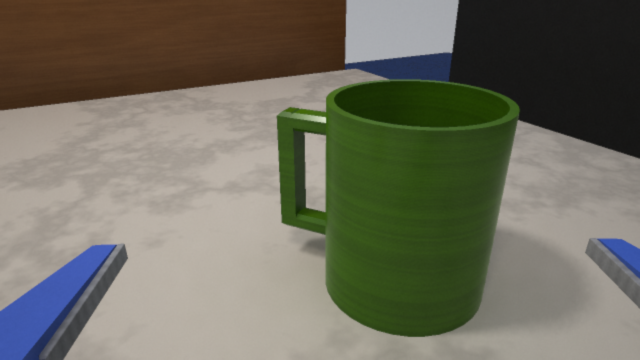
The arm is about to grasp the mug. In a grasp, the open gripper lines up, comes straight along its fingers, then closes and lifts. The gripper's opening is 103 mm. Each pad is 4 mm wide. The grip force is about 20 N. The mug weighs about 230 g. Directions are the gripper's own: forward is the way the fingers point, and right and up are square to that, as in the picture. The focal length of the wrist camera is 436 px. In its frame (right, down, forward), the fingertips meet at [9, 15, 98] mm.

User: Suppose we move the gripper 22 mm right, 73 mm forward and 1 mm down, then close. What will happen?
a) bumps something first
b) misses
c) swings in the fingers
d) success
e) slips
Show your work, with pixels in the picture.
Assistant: Open fingertips: [259, 140] and [532, 138]
Their height above the table: 87 mm
Way in: clear.
The fingers overlap it by 12 mm from their tips.
They meet a corner or a slope.
That's too steep for friction to hold.
Answer: e

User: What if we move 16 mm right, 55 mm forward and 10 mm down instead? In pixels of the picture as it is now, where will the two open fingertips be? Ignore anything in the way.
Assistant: [239, 182] and [533, 179]

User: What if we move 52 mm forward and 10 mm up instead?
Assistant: [183, 130] and [502, 127]

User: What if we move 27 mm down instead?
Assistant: [148, 342] and [558, 335]

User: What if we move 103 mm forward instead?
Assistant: [217, 113] and [452, 111]
